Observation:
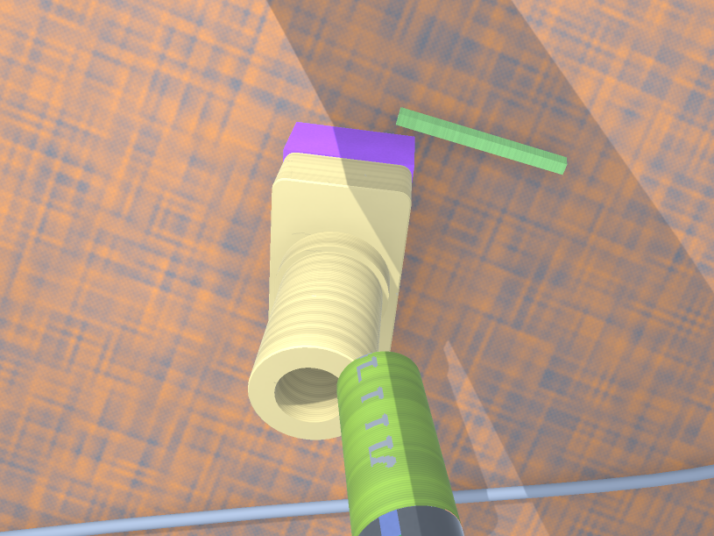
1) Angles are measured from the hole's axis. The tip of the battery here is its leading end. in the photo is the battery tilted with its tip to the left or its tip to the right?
left

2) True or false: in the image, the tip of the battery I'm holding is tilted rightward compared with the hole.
False

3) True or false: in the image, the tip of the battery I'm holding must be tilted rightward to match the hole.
True

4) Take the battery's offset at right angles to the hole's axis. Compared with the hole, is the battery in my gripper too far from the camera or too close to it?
It's too close to the camera.

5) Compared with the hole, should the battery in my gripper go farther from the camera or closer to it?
It should go farther from the camera.

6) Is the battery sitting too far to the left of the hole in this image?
No

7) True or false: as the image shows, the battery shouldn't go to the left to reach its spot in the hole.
False

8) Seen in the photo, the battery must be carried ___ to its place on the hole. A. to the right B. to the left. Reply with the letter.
B
